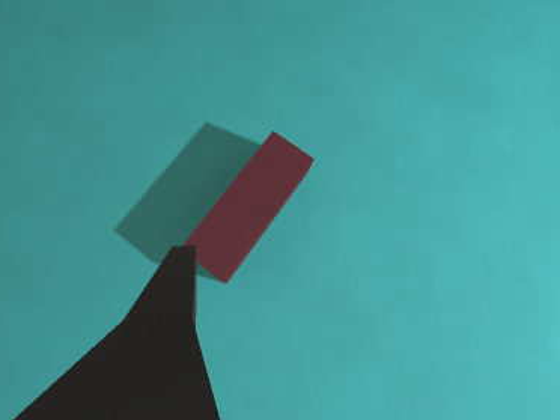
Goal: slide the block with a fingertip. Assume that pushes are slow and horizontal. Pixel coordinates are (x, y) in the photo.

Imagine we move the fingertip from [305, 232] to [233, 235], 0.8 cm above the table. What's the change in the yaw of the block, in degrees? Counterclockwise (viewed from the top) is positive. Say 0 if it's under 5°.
-22
